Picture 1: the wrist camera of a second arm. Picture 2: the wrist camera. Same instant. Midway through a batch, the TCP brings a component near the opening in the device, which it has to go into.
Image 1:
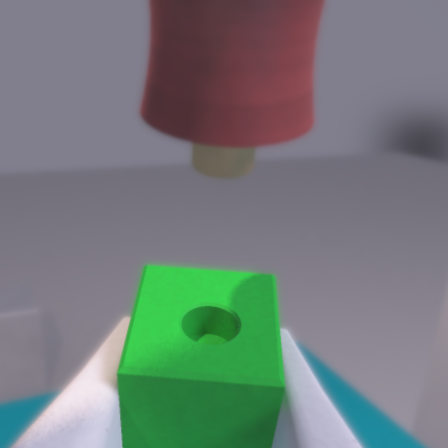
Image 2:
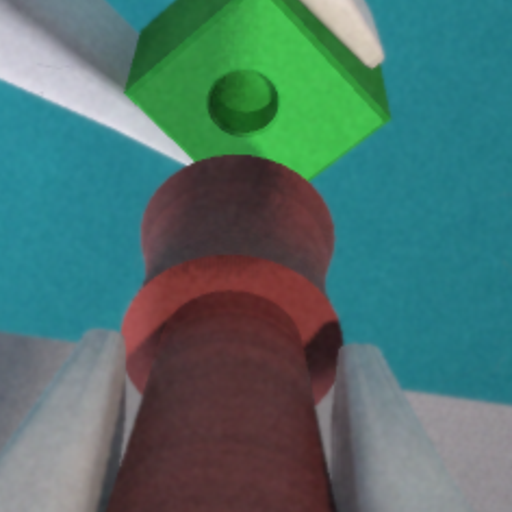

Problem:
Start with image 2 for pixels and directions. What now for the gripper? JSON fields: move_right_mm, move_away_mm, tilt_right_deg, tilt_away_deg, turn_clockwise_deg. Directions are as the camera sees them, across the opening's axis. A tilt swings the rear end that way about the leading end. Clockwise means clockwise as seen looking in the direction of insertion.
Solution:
{"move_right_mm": 0.0, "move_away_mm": 0.0, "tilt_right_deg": 0, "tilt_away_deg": 0, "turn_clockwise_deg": 0}
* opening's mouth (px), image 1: [209, 322]
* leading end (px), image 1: [222, 165]
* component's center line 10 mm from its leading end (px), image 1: [232, 44]
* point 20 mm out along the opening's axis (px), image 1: [223, 153]
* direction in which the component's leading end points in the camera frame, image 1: [-0.03, 0.78, 0.62]
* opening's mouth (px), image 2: [244, 103]
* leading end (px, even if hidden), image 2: [239, 207]
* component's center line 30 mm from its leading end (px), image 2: [224, 483]
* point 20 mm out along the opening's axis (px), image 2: [238, 215]
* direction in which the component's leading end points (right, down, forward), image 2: [0.05, -0.51, 0.86]
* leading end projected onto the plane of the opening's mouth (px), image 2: [244, 103]
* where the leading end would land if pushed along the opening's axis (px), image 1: [209, 322]
